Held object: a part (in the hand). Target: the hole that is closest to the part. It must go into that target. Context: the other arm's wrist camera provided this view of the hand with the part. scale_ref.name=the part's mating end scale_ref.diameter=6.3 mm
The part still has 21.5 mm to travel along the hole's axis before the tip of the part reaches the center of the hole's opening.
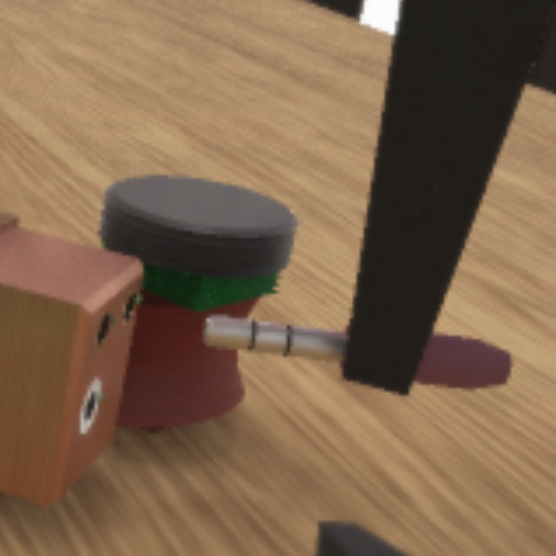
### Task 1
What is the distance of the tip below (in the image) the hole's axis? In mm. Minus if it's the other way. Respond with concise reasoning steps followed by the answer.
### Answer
Tip at (205, 330), hole at (103, 328)
Gap along the axis ≈ 21.5 mm
Pushed straight in, it lands at (107, 303)
Its miss has a component of 25.3 px toward the top of the picture
Scale that way ≈ 4.78 px/mm
Offset = 25.3 / 4.78 = 5.3 mm
=> -5.3
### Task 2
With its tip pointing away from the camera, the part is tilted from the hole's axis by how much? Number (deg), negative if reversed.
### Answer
-20
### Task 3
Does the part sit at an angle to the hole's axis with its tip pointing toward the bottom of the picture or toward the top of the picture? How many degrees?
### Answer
8° down
